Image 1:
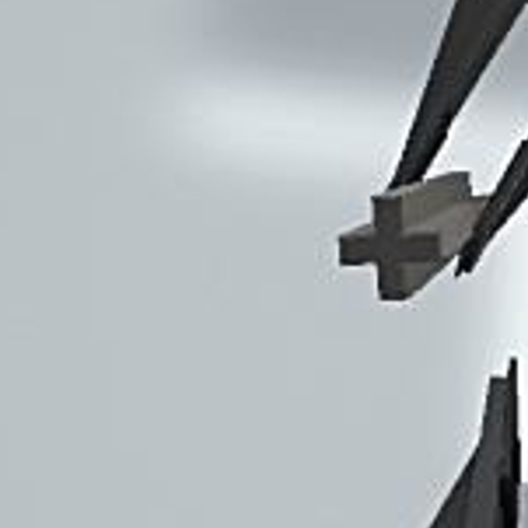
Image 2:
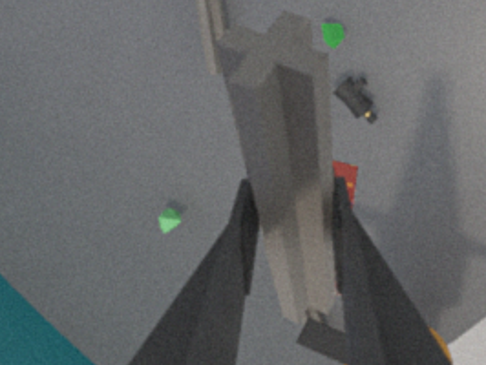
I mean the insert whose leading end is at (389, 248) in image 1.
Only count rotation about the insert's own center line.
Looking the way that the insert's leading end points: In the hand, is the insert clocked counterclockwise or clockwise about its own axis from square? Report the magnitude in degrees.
29.4 degrees clockwise
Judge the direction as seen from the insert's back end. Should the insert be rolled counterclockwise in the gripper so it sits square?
Yes
